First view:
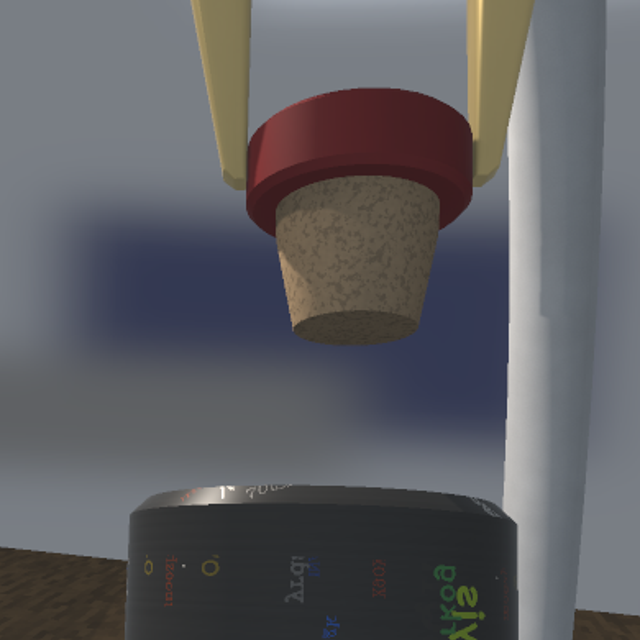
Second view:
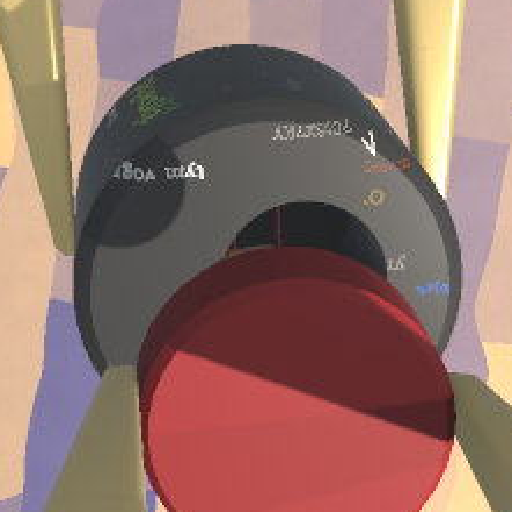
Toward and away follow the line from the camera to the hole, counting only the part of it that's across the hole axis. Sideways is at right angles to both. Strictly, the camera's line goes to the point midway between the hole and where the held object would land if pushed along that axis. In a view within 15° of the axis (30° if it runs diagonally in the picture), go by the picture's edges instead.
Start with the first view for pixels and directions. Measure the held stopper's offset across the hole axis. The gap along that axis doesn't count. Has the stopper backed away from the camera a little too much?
No
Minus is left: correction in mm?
-9 mm
